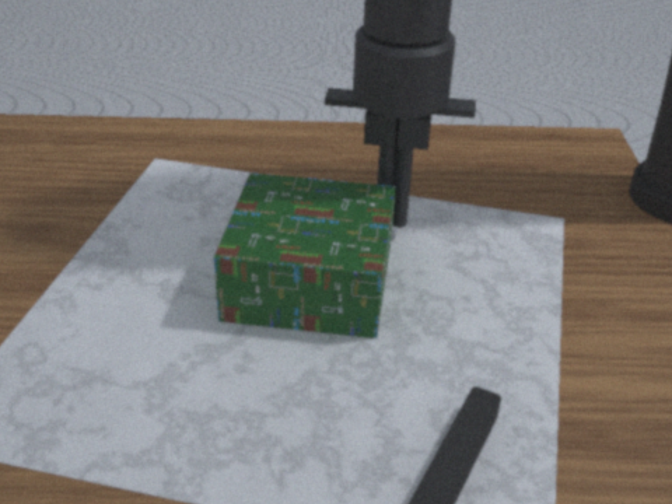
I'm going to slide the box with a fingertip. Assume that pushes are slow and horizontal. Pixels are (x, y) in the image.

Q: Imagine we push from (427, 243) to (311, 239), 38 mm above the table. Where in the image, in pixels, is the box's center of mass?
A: (310, 251)

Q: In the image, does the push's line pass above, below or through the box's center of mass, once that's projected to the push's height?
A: Through it

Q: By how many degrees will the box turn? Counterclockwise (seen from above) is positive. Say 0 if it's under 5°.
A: 0
